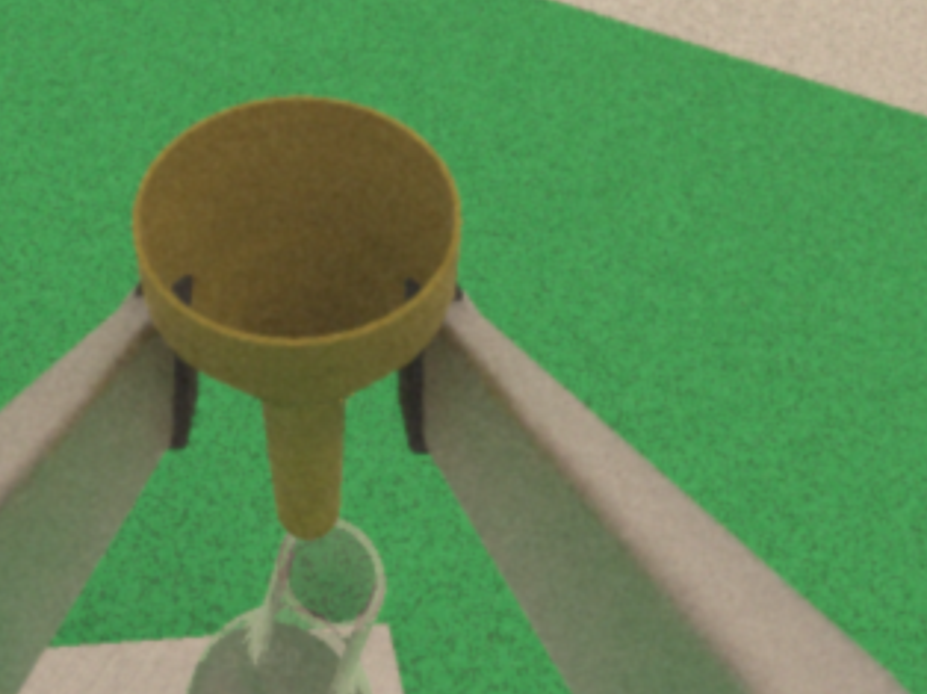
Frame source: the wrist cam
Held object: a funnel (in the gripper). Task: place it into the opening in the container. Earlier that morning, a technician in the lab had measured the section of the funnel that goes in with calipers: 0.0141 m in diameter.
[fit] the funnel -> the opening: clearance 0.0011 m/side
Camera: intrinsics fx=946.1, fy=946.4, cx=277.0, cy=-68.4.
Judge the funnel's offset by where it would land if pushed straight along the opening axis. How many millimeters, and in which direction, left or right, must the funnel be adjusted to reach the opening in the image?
7.2 mm, right
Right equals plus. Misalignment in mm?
-7.2 mm
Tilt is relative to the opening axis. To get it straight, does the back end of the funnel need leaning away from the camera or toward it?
Away from the camera
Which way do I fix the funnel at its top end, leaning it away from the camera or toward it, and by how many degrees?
Away from the camera, 7°
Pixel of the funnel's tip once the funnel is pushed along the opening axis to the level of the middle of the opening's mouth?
(296, 543)
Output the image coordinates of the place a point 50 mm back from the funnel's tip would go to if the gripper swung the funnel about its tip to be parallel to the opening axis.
(369, 305)
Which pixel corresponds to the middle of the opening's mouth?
(331, 571)
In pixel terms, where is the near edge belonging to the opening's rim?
(317, 617)
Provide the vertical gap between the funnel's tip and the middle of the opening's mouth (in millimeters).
11.0 mm
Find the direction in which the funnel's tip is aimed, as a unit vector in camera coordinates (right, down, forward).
[0.04, 0.87, 0.50]
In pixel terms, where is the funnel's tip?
(308, 506)
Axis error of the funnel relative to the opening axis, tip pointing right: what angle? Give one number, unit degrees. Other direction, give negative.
10
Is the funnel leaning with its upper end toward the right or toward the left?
Its upper end is leaning toward the left.
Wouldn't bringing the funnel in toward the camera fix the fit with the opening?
Yes
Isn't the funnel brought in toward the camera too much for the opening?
No
